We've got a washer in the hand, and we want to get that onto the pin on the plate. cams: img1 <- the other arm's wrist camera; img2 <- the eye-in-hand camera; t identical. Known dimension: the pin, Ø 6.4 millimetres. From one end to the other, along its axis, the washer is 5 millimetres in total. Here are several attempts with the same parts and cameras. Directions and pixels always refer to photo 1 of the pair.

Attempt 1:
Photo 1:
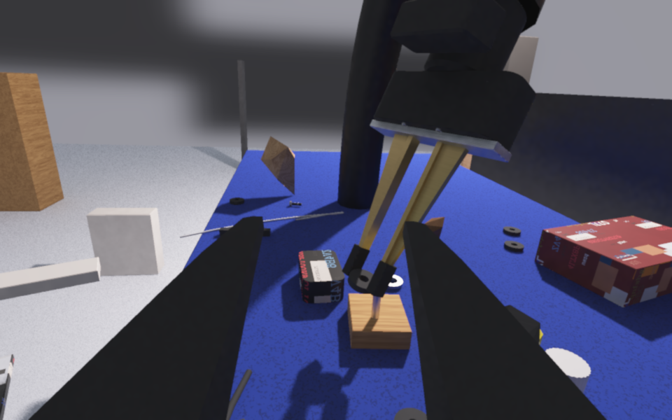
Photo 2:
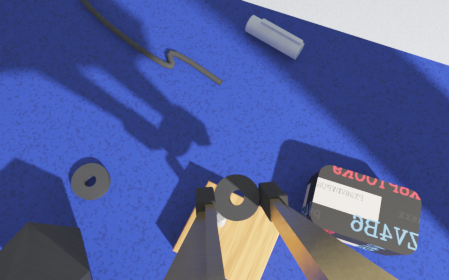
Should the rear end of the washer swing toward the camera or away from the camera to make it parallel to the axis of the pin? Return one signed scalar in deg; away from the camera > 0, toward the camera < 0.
7
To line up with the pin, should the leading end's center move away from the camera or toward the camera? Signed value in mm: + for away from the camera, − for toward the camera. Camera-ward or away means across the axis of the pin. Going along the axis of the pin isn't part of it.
-2
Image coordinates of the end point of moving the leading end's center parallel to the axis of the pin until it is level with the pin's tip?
[361, 287]

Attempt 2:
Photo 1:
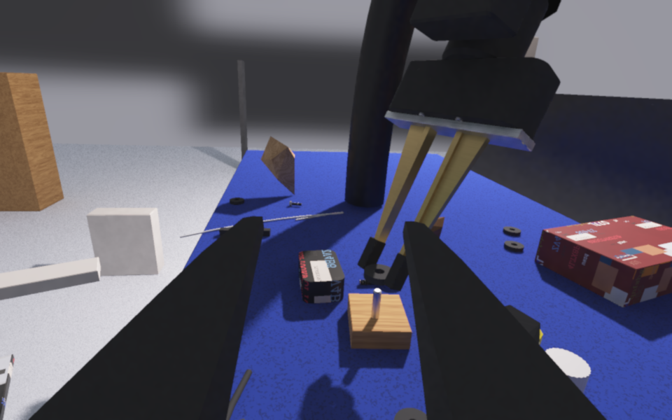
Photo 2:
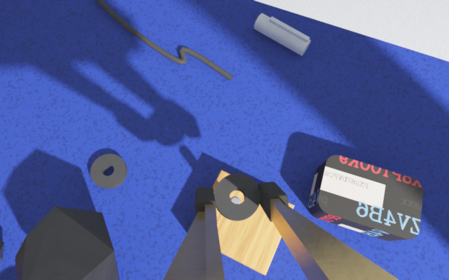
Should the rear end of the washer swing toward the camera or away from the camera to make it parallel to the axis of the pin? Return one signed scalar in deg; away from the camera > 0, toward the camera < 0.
0
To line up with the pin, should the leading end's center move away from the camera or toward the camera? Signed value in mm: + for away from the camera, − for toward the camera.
0
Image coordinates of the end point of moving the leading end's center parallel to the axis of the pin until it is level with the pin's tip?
[377, 290]

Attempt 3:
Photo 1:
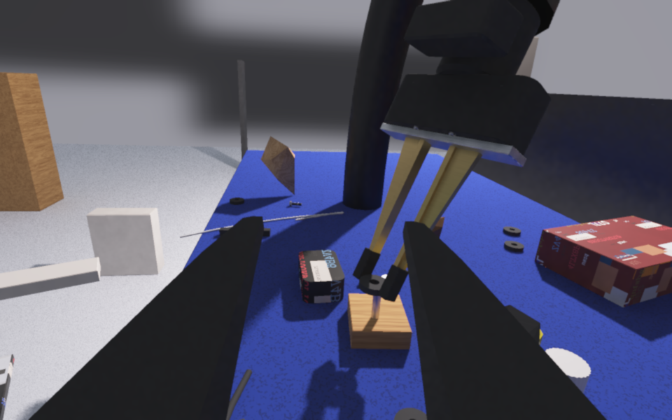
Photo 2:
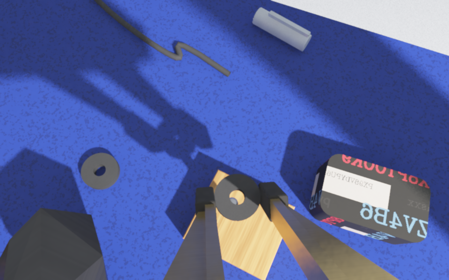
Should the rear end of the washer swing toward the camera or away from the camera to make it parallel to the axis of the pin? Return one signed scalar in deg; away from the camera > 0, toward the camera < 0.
-2
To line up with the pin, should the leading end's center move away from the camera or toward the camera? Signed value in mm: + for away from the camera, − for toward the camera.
0
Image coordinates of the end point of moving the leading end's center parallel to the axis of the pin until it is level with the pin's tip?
[373, 289]

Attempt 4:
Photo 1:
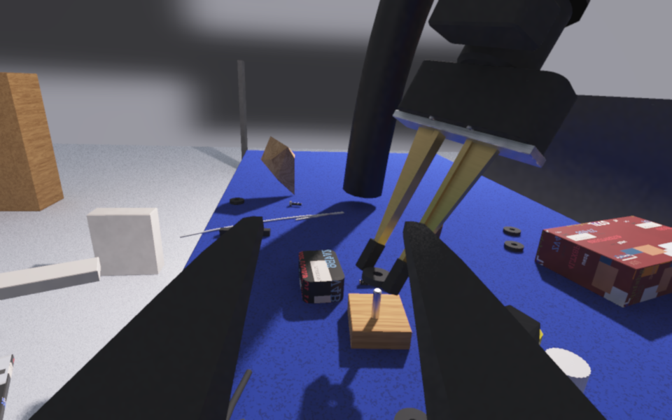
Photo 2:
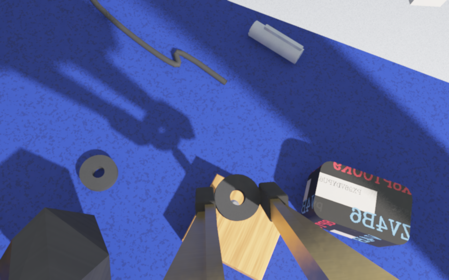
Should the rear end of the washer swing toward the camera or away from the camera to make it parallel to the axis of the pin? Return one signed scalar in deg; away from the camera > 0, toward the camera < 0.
-4
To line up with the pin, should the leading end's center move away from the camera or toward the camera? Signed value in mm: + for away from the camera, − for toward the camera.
1
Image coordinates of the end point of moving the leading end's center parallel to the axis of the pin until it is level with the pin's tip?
[375, 290]
